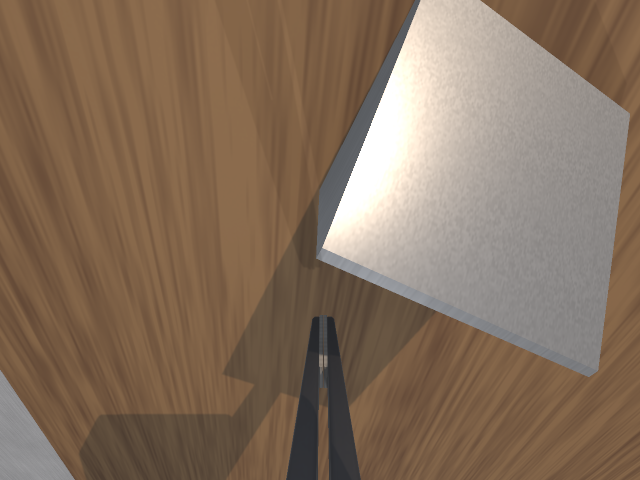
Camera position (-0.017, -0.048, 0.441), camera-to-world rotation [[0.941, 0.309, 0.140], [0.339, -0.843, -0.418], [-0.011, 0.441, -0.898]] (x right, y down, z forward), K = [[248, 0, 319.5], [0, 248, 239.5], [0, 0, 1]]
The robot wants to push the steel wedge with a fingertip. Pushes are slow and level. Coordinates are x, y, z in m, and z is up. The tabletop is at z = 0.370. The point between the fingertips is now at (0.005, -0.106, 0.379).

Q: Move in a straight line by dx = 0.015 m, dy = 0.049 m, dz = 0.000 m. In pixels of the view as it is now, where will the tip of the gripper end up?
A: (442, 205)

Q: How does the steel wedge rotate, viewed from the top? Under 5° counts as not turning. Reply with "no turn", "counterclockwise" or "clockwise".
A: no turn

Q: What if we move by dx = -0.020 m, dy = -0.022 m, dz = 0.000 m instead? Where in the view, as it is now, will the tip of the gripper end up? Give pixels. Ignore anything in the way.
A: (249, 353)

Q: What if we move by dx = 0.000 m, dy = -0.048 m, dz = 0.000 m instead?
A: (283, 406)

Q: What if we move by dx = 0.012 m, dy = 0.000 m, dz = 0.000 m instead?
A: (357, 334)
